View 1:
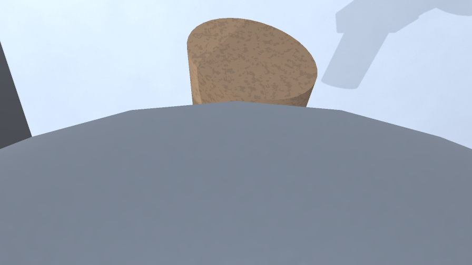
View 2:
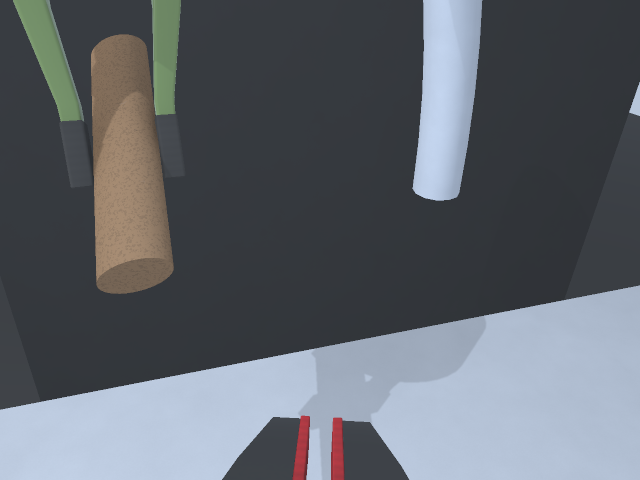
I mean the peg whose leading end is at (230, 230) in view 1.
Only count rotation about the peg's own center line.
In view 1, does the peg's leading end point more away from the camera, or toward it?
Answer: Away

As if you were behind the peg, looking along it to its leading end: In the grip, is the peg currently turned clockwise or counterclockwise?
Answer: Clockwise

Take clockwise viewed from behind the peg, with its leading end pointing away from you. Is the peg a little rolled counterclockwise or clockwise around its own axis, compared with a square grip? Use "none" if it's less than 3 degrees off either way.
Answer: Clockwise

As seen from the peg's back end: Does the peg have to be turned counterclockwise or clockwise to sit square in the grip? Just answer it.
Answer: Counterclockwise

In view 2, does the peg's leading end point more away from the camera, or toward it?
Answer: Toward
